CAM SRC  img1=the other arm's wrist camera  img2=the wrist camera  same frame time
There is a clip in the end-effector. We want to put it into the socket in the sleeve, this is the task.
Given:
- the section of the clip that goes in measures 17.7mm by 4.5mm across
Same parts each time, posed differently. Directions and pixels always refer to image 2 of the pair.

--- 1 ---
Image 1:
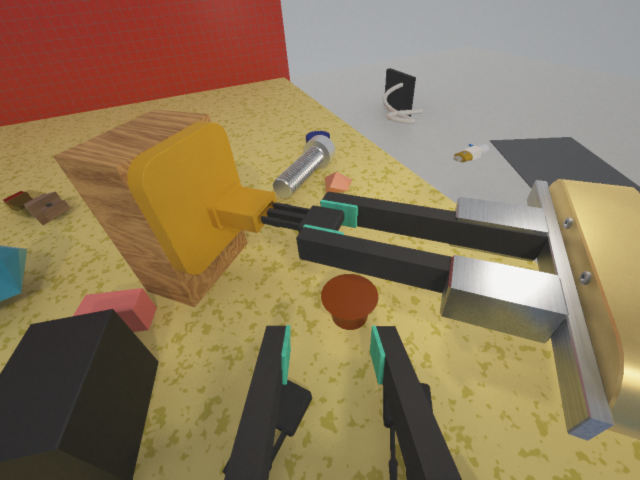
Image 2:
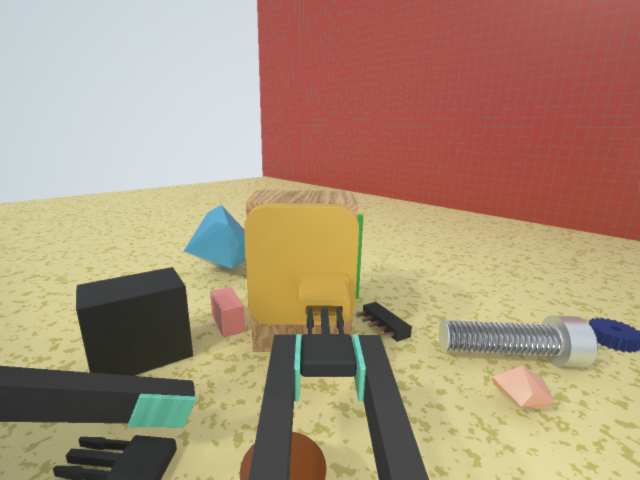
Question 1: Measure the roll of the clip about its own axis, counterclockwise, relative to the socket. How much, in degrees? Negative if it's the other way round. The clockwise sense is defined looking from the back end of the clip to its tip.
0

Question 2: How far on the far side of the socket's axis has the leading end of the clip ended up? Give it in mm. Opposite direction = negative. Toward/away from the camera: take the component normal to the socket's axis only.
0.0

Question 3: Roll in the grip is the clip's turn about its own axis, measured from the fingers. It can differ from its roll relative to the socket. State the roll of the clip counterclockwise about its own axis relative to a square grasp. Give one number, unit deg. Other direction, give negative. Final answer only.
0
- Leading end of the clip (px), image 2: x=324, y=312

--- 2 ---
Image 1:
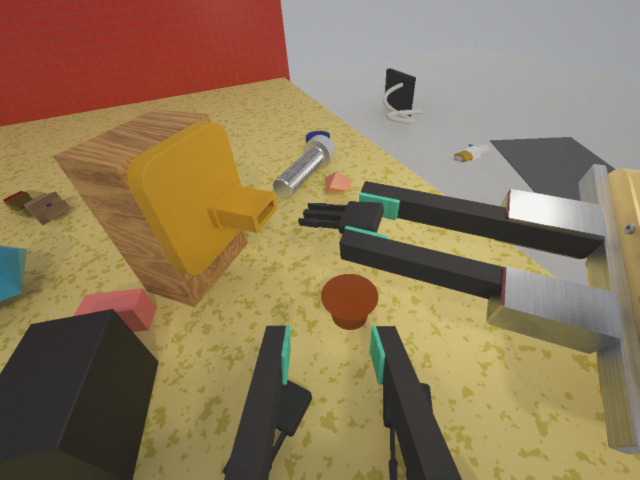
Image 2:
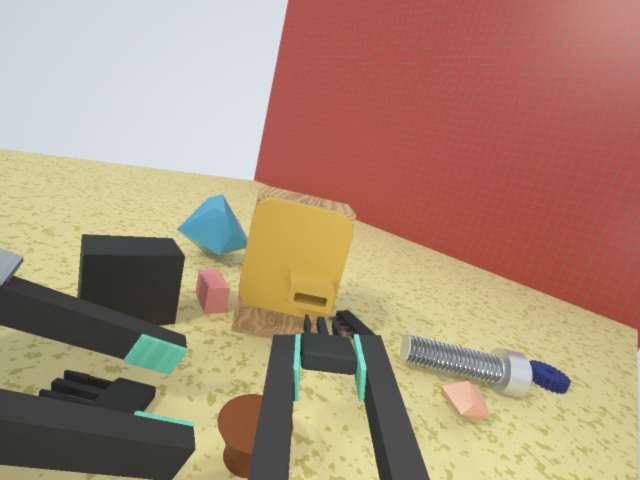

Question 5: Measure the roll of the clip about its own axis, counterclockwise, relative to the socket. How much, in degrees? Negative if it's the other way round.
+4

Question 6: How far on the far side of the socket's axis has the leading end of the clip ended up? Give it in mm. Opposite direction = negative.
+1.1

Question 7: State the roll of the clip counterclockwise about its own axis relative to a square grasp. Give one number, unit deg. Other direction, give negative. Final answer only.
-9
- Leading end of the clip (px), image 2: x=320, y=320
